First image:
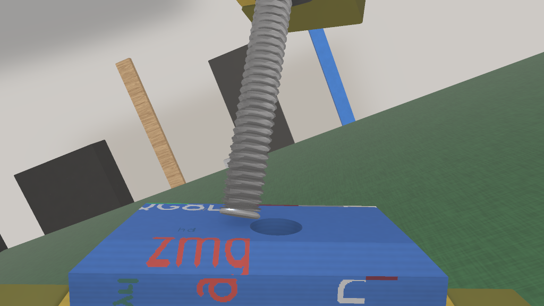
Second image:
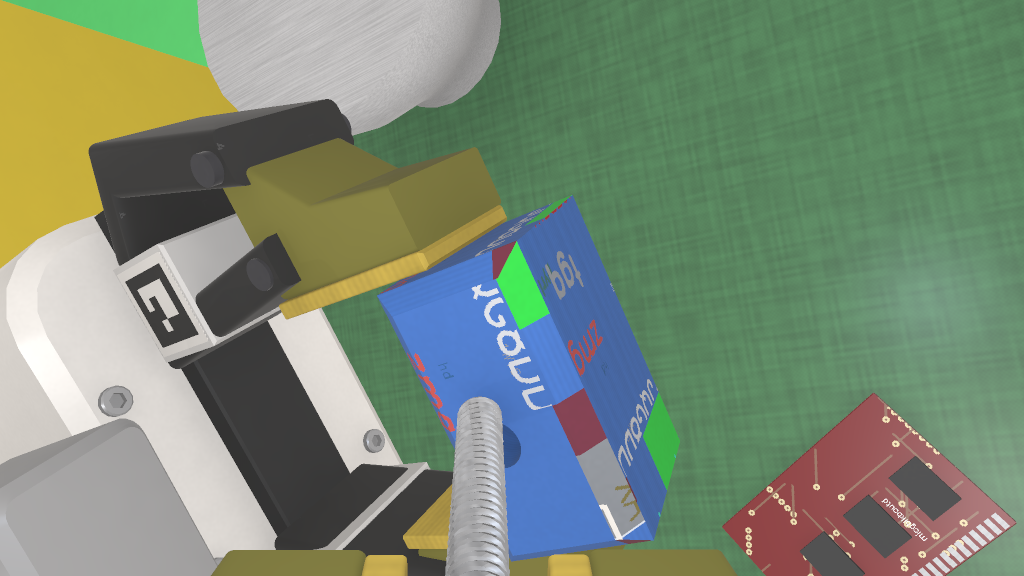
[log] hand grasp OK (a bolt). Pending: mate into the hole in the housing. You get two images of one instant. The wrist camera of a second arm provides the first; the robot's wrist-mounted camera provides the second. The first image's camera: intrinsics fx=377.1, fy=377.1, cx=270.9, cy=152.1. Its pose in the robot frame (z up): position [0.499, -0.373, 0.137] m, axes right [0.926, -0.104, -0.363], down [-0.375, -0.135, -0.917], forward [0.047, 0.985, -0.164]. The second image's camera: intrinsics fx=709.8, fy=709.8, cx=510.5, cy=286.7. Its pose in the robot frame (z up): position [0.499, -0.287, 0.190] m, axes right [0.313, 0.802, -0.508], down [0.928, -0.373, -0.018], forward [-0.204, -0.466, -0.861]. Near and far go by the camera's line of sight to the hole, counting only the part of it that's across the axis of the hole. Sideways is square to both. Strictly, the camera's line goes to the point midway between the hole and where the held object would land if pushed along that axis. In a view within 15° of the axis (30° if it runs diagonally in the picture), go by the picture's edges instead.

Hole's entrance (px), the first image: (276, 226)
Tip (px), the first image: (239, 216)
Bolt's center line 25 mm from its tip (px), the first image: (269, 26)
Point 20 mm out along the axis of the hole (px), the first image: (280, 48)
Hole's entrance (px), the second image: (495, 445)
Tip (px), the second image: (479, 415)
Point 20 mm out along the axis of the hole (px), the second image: (411, 567)
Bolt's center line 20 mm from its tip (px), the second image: (478, 534)
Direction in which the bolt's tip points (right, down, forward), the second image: [-0.03, -0.32, 0.95]
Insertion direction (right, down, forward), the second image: [0.35, -0.34, 0.87]
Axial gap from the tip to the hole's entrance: 1 mm
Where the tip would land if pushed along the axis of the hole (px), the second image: (483, 411)
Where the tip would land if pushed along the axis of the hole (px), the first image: (239, 224)
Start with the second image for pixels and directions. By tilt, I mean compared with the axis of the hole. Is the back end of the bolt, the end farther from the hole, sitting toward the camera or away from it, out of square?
Toward the camera
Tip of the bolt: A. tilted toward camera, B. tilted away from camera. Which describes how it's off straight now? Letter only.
B
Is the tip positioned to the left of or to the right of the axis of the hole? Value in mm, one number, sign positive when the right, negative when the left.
-3
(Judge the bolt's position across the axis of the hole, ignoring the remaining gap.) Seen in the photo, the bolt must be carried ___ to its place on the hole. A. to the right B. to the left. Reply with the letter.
A
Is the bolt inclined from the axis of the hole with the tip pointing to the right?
No
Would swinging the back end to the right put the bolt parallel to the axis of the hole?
No
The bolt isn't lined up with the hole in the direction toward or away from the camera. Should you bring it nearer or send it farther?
Farther
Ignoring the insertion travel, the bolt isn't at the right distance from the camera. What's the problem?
It's too close to the camera.
